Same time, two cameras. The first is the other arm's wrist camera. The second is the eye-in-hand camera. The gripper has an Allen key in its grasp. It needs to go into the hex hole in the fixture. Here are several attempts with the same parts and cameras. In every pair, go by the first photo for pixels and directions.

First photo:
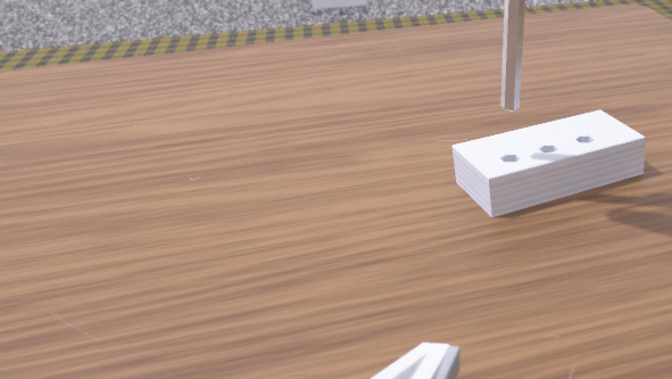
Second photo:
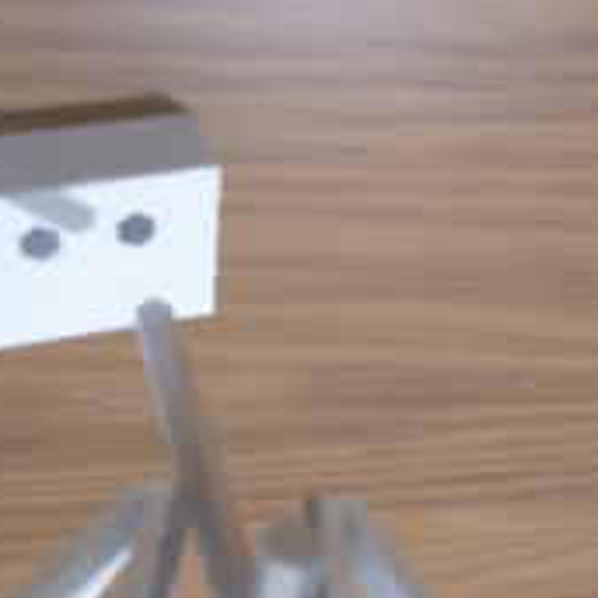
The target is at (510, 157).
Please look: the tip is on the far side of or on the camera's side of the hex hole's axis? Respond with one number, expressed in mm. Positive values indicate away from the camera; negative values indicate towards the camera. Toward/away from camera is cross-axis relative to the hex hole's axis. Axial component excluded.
1.3
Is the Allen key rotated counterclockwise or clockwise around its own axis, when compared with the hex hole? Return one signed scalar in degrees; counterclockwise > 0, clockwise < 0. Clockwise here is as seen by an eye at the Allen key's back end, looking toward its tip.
-4
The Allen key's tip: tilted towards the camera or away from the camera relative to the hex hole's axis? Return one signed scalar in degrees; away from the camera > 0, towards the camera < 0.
5
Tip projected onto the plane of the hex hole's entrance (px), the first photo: (513, 155)
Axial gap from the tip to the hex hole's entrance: 14.9 mm

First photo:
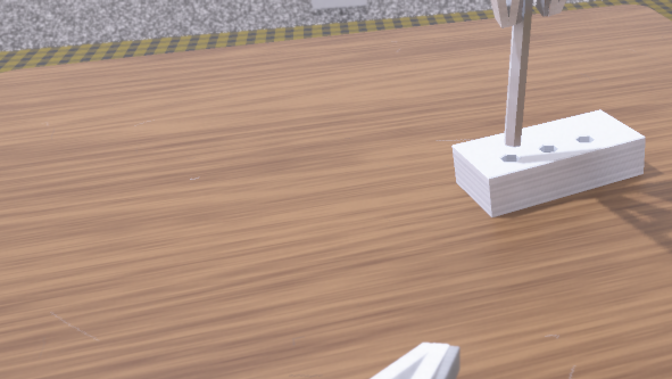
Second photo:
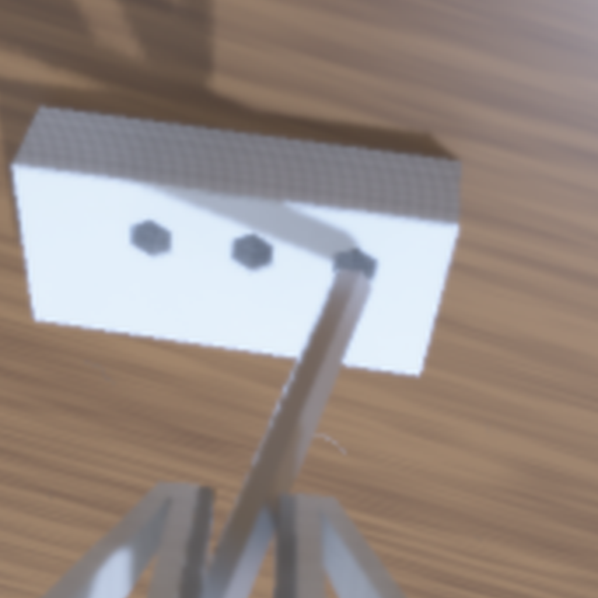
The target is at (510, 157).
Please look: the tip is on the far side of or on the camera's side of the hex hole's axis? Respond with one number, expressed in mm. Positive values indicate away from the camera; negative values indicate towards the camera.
-1.5
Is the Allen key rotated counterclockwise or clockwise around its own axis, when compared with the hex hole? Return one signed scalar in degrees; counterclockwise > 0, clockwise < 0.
-18
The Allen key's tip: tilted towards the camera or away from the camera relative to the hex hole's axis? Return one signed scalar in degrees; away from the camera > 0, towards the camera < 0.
-9
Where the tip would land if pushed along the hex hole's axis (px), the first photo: (513, 159)
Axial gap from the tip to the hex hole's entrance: 4.6 mm

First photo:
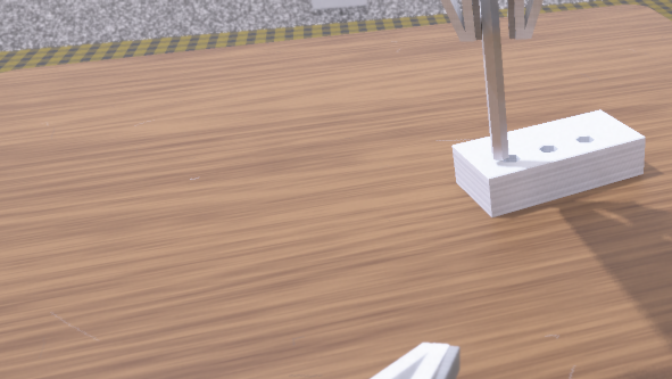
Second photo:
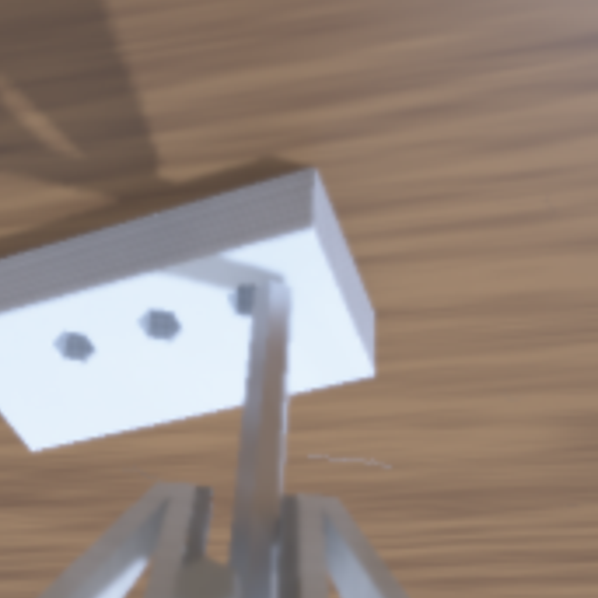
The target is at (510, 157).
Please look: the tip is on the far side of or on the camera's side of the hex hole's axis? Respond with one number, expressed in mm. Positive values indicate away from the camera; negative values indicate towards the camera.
-3.3
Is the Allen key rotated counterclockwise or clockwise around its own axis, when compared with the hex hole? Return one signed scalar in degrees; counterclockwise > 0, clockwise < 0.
-14
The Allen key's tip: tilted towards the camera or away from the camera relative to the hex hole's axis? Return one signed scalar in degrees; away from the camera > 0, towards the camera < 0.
1
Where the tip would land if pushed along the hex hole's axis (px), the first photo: (500, 163)
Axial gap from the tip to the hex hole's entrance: 1.8 mm

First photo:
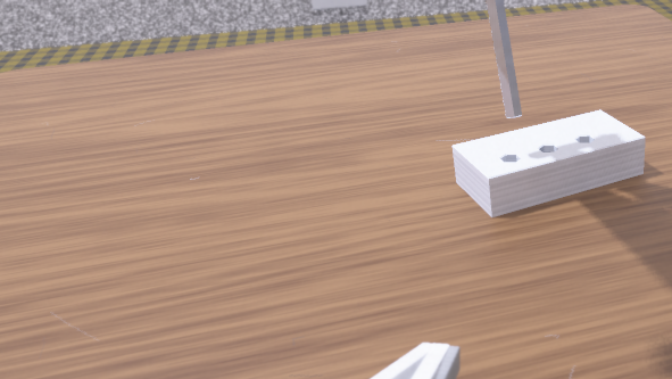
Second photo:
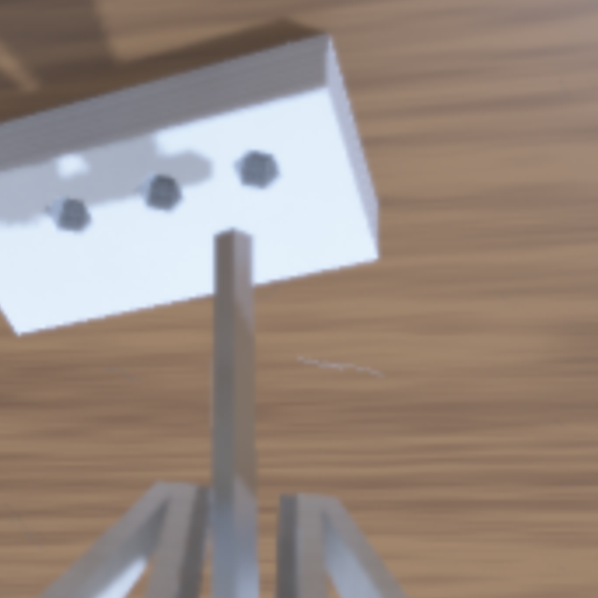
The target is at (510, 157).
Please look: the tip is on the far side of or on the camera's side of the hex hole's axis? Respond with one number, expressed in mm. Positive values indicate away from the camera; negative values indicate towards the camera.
1.6
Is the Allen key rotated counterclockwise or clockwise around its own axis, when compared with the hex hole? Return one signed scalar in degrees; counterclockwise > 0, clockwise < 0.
-21
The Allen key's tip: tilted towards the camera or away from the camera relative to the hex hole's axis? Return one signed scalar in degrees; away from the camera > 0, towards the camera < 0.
-13
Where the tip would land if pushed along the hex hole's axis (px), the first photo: (516, 155)
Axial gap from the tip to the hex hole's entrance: 12.0 mm

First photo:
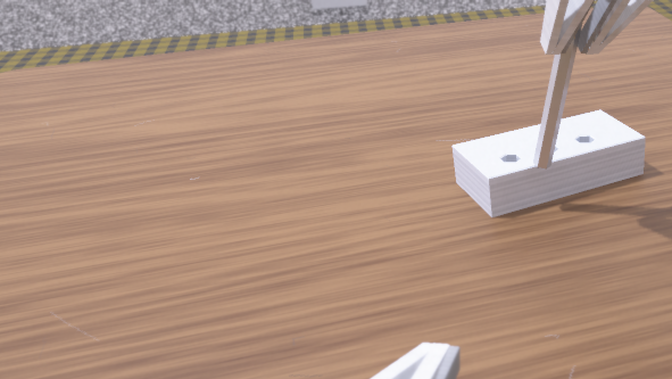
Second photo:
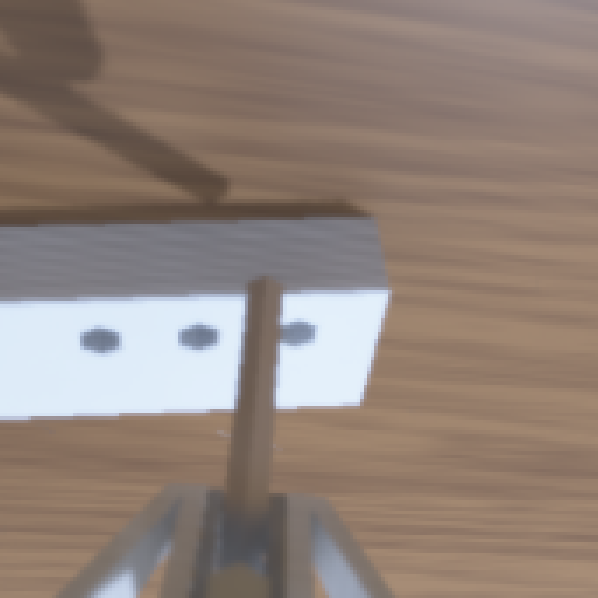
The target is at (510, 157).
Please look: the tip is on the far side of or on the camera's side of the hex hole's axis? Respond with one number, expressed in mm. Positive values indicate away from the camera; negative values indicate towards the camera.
-7.2
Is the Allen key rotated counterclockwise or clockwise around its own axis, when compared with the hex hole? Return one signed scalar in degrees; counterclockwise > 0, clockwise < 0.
0
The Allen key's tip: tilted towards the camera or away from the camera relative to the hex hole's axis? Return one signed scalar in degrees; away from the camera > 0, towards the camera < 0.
4
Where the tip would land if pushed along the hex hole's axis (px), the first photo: (541, 167)
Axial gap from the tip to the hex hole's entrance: 0.7 mm

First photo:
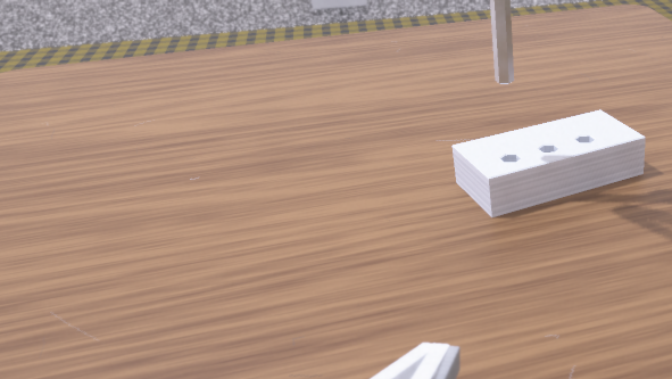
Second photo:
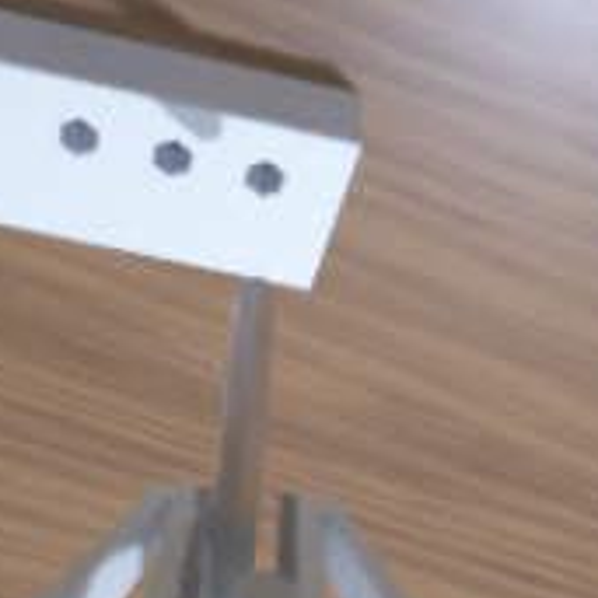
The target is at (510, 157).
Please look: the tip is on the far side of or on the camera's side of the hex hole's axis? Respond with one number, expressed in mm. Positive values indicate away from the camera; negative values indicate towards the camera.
0.0
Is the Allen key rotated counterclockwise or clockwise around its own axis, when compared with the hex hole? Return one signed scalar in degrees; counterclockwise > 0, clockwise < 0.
0
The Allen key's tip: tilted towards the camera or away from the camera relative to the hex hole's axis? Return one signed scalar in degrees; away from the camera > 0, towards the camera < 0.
0
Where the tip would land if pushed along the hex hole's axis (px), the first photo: (509, 157)
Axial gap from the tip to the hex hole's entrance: 22.9 mm
